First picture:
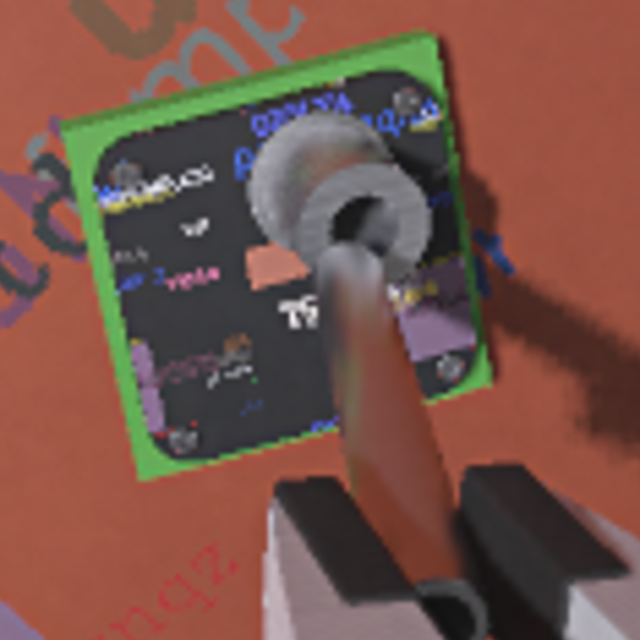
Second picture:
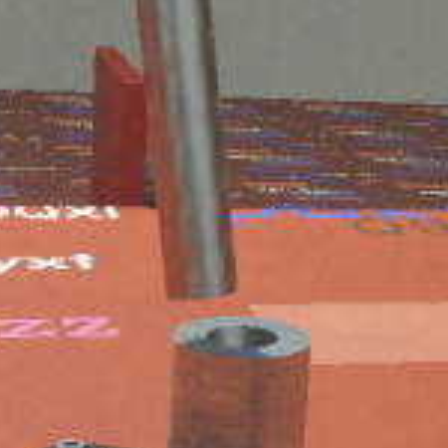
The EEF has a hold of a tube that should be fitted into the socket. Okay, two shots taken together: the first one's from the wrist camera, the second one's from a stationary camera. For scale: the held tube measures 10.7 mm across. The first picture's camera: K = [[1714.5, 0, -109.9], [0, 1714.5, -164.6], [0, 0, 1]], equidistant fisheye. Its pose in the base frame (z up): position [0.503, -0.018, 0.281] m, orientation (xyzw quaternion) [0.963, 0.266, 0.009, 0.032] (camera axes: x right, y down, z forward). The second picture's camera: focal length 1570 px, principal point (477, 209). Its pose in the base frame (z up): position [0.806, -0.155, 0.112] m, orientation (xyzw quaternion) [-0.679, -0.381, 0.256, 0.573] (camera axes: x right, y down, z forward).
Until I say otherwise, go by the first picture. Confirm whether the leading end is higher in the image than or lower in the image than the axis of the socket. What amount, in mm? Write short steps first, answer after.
Leading end at (346, 277), socket at (364, 230)
Gap along the axis ≈ 7.1 mm
Pushed straight in, it lands at (334, 262)
Its miss has a component of 31.4 px down in the image
Scale that way ≈ 6.3 px/mm
Offset = 31.4 / 6.3 = 5.0 mm
Answer: 5.0 mm lower
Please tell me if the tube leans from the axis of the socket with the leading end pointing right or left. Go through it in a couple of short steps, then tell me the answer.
Leading end at (346, 277)
50 mm back along its center line: (380, 407)
If it were straight, that would be at (449, 404)
The difference has a component of 68.1 px left
At about 7.91 px/mm, that's 68.1 / 7.91 = 8.6 mm
Its back end leans asin(8.6 / 50) = 10° that way, so its leading end points right
Answer: right
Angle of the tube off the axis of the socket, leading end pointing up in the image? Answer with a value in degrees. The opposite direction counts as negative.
0
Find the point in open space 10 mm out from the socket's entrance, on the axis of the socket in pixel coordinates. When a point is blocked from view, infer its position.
(382, 249)
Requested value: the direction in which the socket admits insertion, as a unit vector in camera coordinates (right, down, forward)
[0.00, -0.07, 1.00]
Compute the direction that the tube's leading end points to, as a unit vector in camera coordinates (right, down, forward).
[0.17, -0.07, 0.98]
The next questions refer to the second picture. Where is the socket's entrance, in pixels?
(242, 336)
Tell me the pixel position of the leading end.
(202, 292)
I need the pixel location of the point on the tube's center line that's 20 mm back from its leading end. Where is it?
(189, 159)
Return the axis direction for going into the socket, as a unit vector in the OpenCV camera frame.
[-0.09, 0.97, 0.21]
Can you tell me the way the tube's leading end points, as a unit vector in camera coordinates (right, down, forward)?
[0.07, 0.99, 0.15]
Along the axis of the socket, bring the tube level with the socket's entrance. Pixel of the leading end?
(199, 338)
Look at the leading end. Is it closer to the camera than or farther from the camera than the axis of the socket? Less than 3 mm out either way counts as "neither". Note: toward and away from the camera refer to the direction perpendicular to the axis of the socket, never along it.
neither
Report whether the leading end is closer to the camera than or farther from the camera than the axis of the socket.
closer
